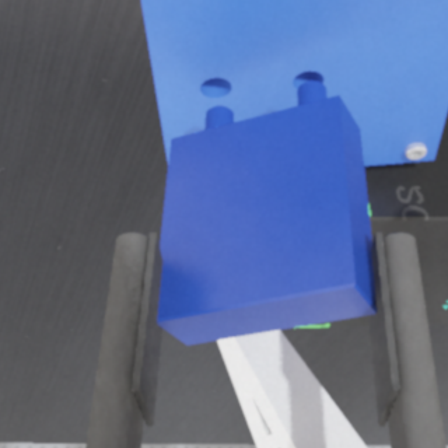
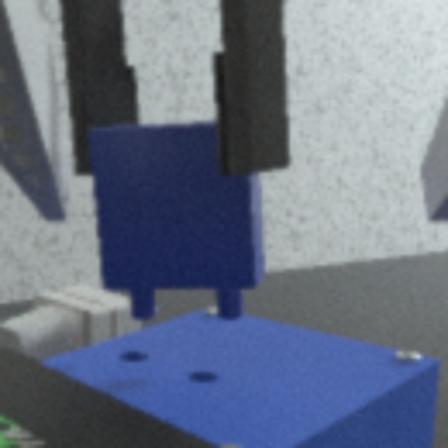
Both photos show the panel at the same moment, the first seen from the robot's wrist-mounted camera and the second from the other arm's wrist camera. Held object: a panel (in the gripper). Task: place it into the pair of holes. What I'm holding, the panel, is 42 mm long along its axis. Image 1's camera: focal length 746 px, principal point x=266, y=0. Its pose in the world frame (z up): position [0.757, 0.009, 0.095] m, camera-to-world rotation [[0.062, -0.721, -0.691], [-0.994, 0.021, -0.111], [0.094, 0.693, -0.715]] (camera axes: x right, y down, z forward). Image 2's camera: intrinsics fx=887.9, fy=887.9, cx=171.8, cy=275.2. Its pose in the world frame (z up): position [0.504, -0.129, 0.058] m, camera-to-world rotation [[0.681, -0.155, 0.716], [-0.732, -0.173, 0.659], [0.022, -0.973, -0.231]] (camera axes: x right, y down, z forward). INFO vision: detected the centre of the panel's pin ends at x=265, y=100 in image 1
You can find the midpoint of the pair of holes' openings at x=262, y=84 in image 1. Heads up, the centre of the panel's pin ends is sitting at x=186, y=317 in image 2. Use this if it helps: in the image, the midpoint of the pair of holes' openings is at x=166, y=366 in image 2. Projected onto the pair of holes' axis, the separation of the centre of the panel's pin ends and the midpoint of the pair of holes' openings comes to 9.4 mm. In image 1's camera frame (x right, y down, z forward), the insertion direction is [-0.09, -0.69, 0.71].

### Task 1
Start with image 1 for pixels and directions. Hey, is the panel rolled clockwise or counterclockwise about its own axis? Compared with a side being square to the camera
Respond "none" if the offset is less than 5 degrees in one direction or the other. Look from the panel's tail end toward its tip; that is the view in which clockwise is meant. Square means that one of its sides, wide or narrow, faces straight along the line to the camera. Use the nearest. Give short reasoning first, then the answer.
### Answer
Across its tip, its midline runs from x=207, y=115 to x=325, y=84
Square to the camera, that would run from x=200, y=100 to x=329, y=100
So it's rolled about 24° counterclockwise
Answer: Counterclockwise

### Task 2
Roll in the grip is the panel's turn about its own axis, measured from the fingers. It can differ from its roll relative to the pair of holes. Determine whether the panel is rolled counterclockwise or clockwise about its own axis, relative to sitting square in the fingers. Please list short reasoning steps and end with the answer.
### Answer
Across its tip, its midline runs from x=207, y=115 to x=325, y=84
Square in the fingers, that would run from x=200, y=100 to x=329, y=100
So it's rolled about 24° counterclockwise
Answer: Counterclockwise

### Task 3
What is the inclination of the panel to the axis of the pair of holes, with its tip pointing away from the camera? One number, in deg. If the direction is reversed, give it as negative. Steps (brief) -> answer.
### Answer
If it were straight, the panel would be seen about 52° from end-on
It's seen about 53° from end-on
Its tail end leans 53 - 52 = 1° away from the camera, so its tip points towards the camera
Answer: -1

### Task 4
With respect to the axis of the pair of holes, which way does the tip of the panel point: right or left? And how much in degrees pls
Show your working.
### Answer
Tip at x=265, y=100
30 mm back along its center line: x=264, y=247
If it were straight, that would be at x=281, y=243
The difference has a component of 17.4 px left
At about 6.05 px/mm, that's 17.4 / 6.05 = 2.9 mm
Its tail end leans asin(2.9 / 30) = 6° that way, so its tip points right
Answer: 6 degrees right

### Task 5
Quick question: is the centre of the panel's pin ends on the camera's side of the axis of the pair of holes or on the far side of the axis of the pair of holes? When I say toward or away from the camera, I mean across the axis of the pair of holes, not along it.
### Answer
Camera's side

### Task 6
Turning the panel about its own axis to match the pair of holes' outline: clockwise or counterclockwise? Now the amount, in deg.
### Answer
24 degrees clockwise

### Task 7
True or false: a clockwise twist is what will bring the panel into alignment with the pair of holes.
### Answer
True

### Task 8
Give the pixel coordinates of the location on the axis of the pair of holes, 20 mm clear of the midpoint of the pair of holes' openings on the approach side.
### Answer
x=271, y=166

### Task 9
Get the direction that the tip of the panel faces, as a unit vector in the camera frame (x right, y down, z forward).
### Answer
[0.00, -0.72, 0.70]

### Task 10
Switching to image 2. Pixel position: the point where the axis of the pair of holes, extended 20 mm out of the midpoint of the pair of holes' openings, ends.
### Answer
x=168, y=275

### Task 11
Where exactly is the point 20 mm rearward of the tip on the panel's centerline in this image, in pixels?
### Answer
x=180, y=226

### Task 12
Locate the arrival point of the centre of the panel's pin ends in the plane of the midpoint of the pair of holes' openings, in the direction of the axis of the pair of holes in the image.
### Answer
x=185, y=359

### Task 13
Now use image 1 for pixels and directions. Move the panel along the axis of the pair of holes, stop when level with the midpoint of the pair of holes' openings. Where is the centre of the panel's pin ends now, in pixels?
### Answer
x=260, y=63
